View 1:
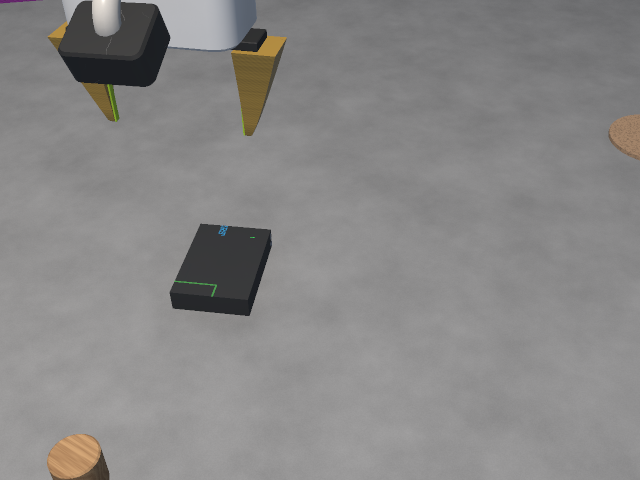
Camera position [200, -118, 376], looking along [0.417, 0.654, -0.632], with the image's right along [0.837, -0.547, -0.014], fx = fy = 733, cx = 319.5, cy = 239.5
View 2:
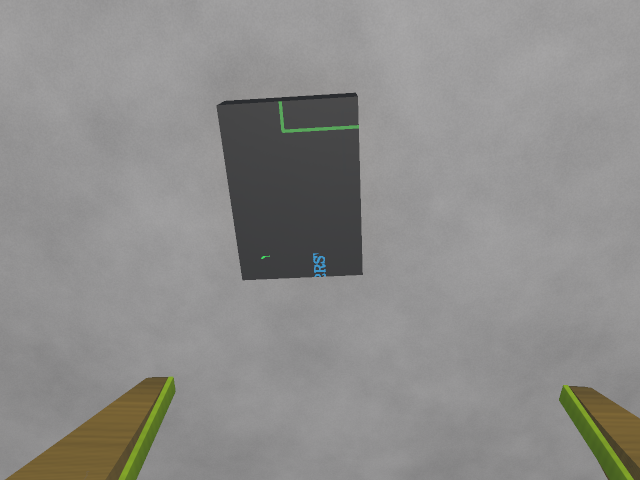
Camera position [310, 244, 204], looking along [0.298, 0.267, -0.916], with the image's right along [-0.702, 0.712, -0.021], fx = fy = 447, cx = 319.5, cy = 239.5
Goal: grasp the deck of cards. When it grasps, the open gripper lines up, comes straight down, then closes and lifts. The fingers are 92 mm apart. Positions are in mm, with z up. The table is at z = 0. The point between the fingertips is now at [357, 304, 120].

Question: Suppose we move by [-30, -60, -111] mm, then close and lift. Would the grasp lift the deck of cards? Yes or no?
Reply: No
